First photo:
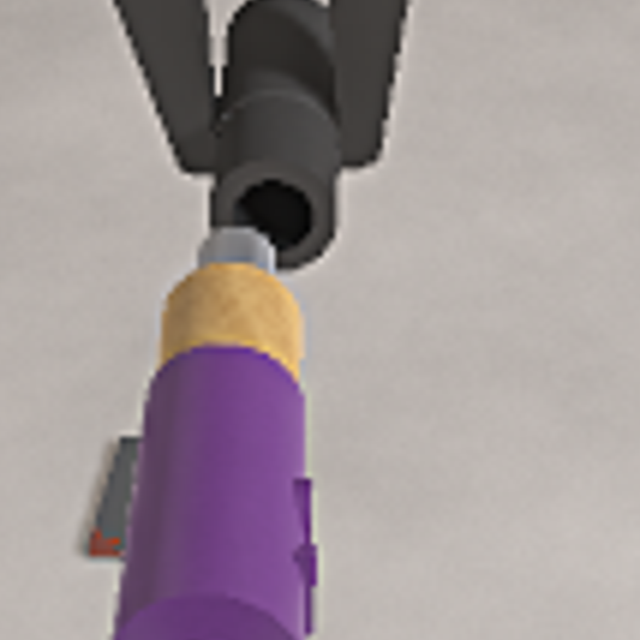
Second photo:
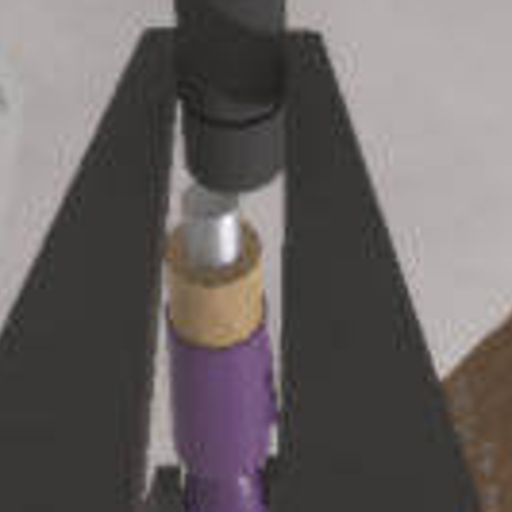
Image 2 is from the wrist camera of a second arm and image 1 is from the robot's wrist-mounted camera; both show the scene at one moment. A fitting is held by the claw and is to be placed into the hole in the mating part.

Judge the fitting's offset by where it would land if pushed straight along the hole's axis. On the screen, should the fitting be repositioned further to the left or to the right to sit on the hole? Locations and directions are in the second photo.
It should be repositioned further to the right.
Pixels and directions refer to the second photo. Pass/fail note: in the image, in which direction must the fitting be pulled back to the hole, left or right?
Right
